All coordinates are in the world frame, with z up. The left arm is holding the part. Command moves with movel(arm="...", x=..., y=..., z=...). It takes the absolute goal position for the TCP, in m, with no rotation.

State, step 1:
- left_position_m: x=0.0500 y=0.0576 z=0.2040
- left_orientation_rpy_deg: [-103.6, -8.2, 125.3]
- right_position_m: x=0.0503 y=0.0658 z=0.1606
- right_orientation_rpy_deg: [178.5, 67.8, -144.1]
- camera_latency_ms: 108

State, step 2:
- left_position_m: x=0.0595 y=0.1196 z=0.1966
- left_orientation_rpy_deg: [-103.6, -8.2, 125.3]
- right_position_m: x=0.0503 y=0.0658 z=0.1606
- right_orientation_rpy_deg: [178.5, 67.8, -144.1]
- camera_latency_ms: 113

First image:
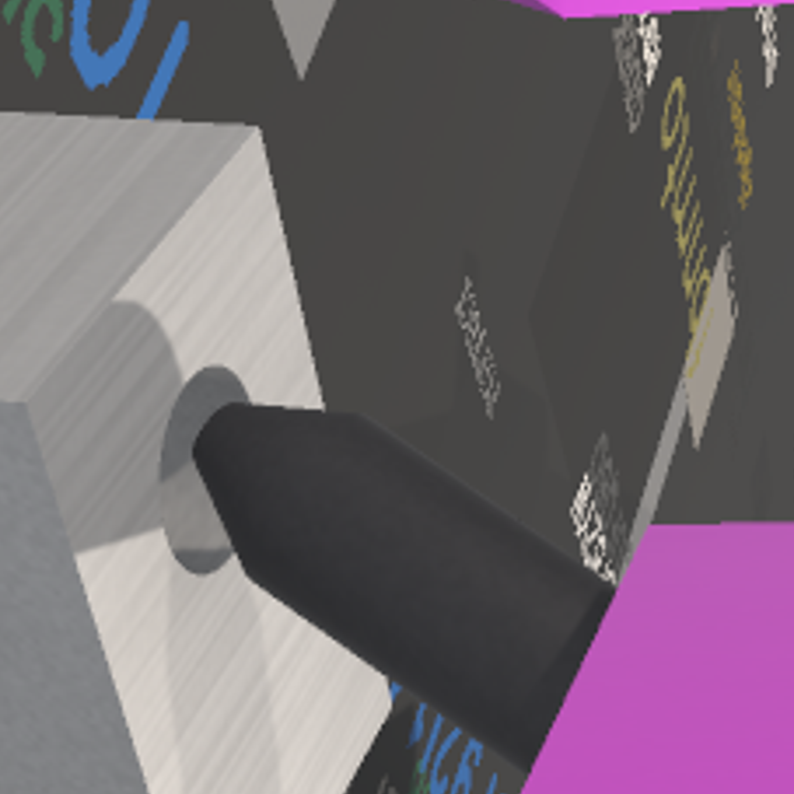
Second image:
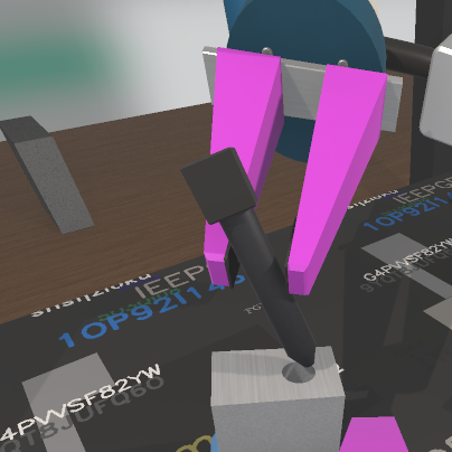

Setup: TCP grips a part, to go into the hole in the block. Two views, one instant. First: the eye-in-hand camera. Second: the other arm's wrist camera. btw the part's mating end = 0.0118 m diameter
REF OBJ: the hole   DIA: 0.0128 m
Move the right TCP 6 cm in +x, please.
movel(arm="right", x=0.1103, y=0.0658, z=0.1606)
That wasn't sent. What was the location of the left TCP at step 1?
x=0.0500 y=0.0576 z=0.2040
